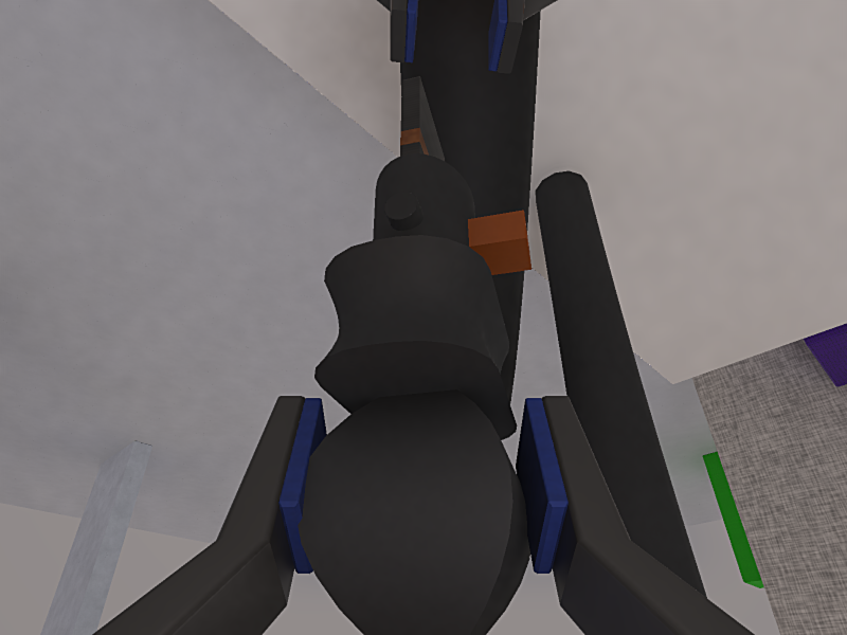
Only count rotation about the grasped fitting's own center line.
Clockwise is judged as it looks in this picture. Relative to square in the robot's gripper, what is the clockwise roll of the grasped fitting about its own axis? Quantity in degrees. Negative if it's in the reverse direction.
-14
